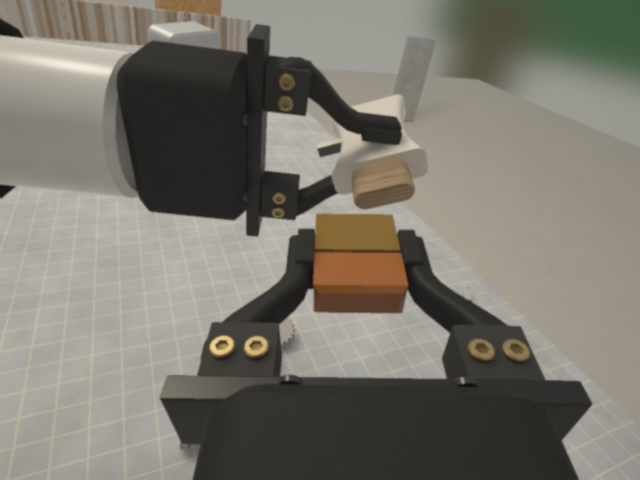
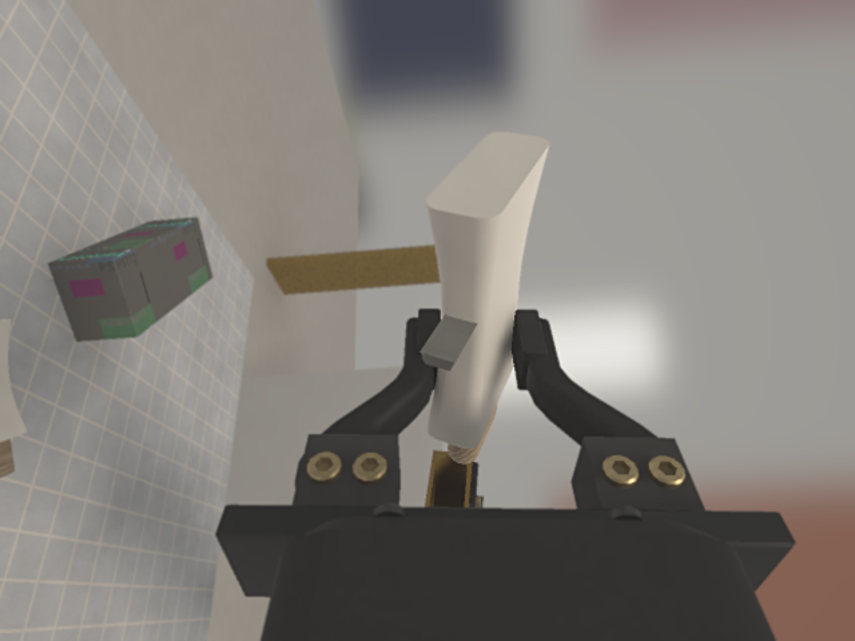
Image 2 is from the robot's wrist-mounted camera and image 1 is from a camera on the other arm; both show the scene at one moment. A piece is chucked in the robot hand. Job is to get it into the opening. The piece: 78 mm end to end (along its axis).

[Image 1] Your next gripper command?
Turn the piece 16° counterclockwise, as seen from its rear end. Shift the piece 13 mm left and 3 mm away from the camera. Then guide it straight in.

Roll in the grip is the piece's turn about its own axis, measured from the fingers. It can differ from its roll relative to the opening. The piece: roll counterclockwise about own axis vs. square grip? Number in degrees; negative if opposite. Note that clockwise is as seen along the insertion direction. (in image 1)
-23
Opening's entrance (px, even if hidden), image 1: x=353, y=227
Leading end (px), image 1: x=384, y=196
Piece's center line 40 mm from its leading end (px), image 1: x=374, y=148
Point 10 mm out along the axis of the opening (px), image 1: x=352, y=211
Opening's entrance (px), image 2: x=448, y=491
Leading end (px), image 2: x=472, y=432
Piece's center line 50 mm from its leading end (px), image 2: x=484, y=288
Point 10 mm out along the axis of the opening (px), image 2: x=449, y=470
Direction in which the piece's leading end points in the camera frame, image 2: [0.00, 0.78, 0.63]
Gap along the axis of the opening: 12 mm
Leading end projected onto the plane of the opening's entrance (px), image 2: x=470, y=458
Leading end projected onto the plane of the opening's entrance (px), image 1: x=388, y=215
